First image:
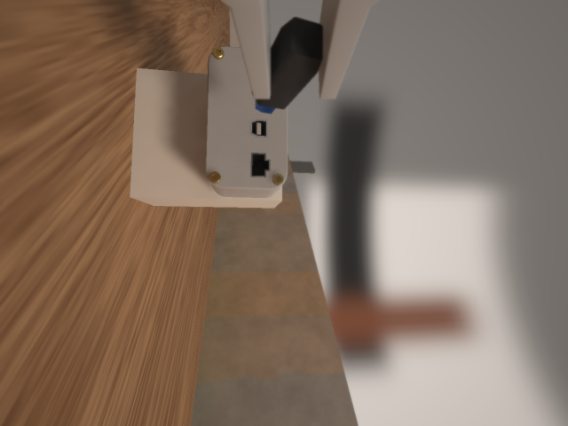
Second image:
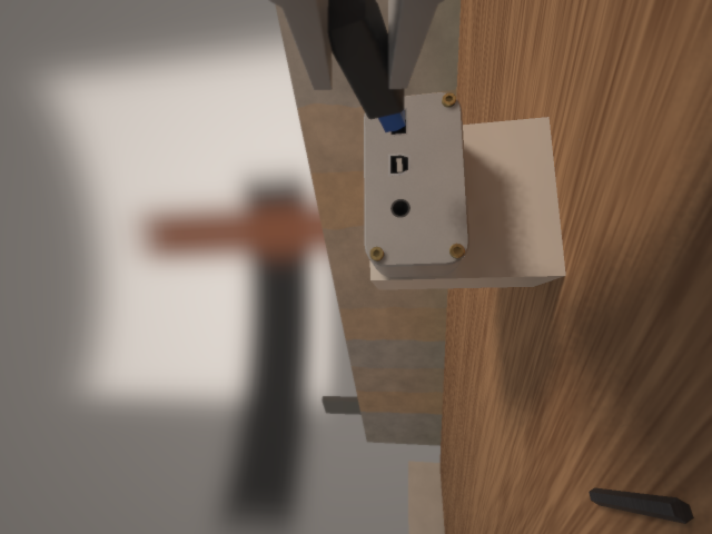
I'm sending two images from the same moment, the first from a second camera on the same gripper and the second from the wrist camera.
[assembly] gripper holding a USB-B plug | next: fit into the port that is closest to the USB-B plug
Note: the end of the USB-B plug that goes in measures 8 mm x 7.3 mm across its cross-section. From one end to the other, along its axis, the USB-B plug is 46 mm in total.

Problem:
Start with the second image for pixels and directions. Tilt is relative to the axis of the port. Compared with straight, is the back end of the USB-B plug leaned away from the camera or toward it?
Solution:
Away from the camera

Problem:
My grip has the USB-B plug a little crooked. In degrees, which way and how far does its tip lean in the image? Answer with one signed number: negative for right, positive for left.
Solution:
-11°

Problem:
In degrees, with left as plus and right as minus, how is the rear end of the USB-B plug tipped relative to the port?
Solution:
+11°

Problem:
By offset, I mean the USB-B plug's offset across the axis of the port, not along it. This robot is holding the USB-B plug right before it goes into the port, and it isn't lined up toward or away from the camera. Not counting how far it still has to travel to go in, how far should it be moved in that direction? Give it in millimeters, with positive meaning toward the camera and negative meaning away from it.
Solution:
+1.5 mm
